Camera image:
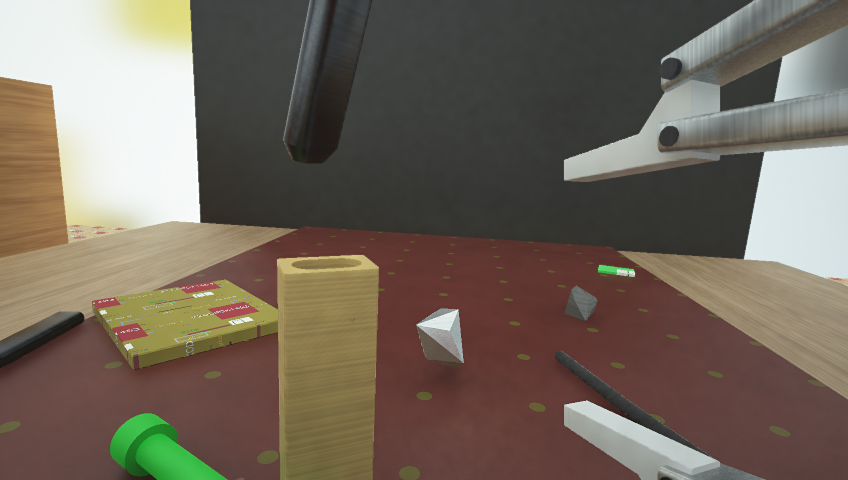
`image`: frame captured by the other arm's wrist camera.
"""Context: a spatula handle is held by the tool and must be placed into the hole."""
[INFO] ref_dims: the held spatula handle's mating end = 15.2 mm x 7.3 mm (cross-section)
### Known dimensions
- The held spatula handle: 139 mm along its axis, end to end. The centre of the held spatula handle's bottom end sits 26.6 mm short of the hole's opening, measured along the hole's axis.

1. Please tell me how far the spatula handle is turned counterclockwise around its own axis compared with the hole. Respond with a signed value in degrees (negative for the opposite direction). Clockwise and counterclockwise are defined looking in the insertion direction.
37
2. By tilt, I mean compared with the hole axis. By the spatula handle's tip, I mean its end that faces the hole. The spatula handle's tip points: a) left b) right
a
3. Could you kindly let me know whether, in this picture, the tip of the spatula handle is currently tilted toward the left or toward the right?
The tip is tilted toward the left.
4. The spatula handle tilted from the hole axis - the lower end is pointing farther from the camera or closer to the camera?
farther
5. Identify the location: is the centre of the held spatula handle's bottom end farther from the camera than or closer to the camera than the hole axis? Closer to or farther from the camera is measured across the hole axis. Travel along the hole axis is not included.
closer
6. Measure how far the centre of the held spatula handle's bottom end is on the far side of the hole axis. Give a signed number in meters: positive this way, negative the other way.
-0.0029
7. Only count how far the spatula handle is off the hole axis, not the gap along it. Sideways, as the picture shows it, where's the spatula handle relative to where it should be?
Too far left
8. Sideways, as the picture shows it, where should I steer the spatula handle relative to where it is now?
Further right
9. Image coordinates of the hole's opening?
(327, 263)
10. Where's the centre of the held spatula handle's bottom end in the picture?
(307, 160)
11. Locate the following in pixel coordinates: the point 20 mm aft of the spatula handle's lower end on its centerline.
(325, 76)
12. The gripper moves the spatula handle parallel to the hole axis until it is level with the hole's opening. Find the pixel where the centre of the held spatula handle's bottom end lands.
(307, 266)
